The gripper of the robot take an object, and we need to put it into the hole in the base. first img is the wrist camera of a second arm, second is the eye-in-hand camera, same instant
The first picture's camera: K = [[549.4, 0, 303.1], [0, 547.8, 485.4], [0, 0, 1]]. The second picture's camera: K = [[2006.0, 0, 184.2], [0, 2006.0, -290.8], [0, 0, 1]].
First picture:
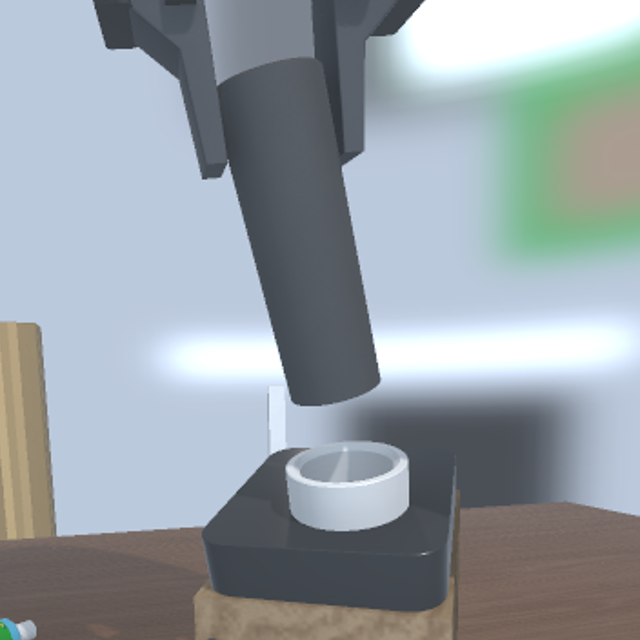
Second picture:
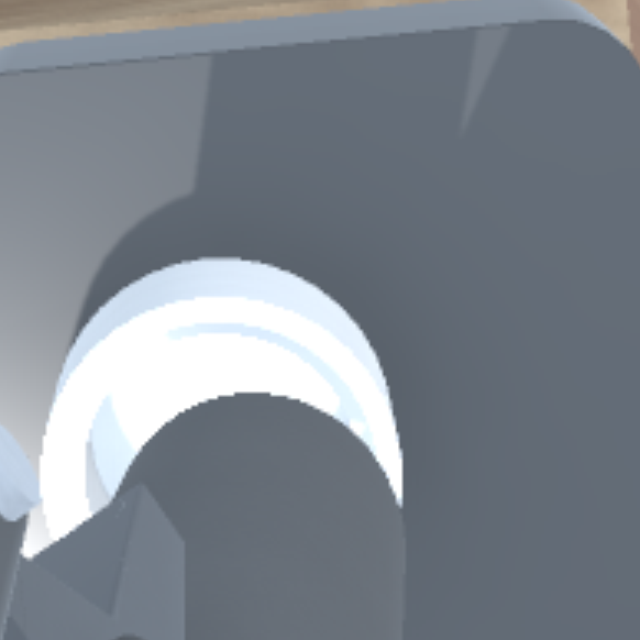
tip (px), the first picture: (335, 388)
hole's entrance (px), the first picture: (346, 461)
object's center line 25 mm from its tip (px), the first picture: (317, 308)
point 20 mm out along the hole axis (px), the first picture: (341, 401)
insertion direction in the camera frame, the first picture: [0.10, 0.91, 0.40]
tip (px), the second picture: (257, 543)
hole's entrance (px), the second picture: (221, 478)
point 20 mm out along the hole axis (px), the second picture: (219, 560)
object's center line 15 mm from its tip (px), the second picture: (243, 597)
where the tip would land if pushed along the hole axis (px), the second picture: (255, 451)
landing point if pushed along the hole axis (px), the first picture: (340, 456)
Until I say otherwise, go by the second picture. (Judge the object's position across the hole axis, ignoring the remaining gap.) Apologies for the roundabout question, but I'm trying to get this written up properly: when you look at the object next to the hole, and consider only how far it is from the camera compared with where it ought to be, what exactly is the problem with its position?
It's too close to the camera
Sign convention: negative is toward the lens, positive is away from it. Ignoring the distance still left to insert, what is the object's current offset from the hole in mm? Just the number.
-3
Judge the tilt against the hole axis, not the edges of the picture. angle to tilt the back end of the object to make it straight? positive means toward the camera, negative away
-6°
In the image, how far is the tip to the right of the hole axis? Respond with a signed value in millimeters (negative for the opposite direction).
+4
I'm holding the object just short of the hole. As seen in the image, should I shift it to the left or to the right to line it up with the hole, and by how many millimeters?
To the left, 4 mm
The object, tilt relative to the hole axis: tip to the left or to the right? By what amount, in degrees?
5 deg right
